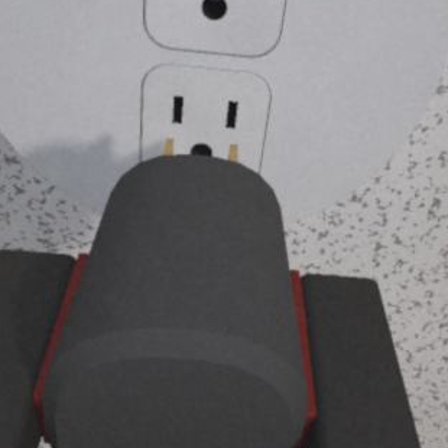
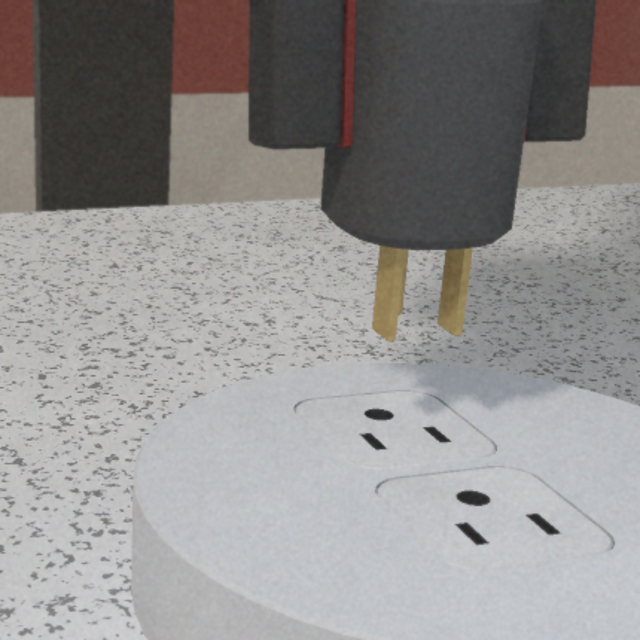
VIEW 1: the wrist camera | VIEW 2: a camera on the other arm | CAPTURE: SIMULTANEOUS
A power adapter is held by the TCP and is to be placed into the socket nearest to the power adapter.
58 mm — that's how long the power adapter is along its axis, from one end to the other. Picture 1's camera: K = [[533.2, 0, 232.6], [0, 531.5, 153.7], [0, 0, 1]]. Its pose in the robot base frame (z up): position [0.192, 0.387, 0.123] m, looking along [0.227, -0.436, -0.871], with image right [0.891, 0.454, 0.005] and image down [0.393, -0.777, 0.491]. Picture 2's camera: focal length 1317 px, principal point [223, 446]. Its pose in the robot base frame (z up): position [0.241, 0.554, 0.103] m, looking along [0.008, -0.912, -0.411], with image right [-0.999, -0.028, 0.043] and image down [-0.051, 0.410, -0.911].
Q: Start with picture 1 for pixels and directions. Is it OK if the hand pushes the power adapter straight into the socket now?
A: Yes. It's lined up and straight, so push it straight in.
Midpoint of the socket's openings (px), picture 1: [203, 131]
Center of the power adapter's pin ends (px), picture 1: [199, 175]
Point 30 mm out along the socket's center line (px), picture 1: [196, 203]
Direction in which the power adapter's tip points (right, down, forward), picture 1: [0.00, -0.49, 0.87]
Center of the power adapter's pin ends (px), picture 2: [403, 324]
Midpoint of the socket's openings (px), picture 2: [392, 426]
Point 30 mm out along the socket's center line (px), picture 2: [409, 268]
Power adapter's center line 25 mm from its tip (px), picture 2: [418, 183]
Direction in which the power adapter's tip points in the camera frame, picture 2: [-0.04, 0.91, 0.41]
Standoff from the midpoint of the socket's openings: 20 mm
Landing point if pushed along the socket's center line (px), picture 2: [392, 426]
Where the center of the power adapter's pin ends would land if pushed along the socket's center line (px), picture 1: [203, 132]
